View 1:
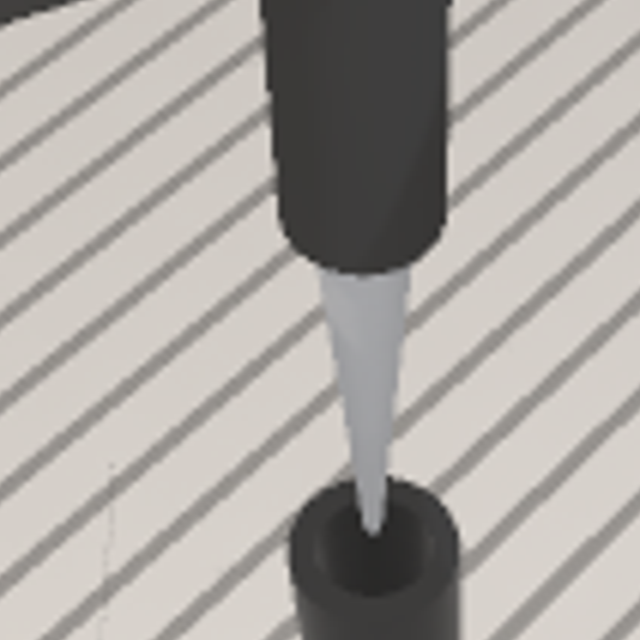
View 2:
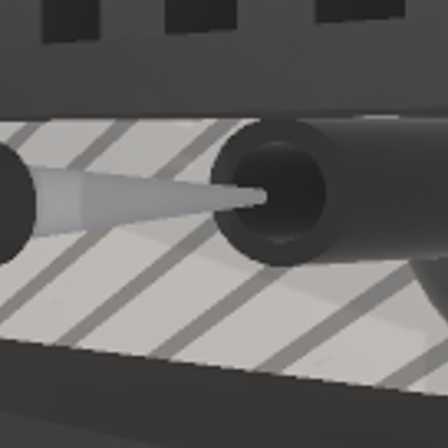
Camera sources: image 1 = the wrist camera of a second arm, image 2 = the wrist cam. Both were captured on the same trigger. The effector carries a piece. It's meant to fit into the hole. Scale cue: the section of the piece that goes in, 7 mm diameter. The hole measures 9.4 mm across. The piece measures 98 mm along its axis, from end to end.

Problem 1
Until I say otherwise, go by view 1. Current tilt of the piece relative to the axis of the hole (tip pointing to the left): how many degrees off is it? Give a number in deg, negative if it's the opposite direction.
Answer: +2

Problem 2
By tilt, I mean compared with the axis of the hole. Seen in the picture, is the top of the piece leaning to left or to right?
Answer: right
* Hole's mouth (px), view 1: (373, 547)
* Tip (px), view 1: (372, 525)
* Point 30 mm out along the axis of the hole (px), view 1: (350, 296)
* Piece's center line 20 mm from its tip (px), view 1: (367, 362)
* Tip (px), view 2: (259, 196)
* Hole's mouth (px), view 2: (277, 191)
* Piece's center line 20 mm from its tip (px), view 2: (110, 200)
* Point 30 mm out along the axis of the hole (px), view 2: (58, 197)
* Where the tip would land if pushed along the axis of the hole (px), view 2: (276, 196)
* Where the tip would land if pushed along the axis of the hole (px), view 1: (374, 542)
